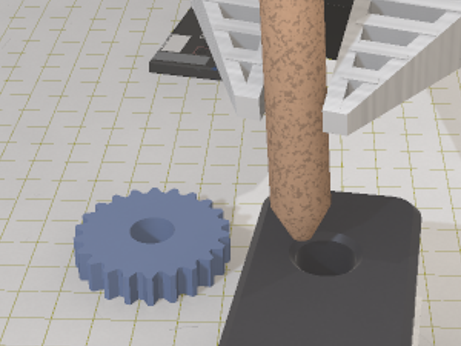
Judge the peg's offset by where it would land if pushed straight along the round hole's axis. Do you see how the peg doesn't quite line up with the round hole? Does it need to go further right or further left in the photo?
It needs to go further right.
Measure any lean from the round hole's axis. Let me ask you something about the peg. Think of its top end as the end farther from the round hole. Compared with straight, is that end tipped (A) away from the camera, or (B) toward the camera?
A
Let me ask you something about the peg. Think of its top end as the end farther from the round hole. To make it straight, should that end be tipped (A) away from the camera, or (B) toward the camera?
B
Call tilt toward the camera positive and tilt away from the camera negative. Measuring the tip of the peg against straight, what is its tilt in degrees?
+8°
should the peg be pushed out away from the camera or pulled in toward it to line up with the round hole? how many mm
pulled in toward the camera, 3 mm
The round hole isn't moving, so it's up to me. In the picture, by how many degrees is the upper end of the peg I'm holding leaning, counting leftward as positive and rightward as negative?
3°
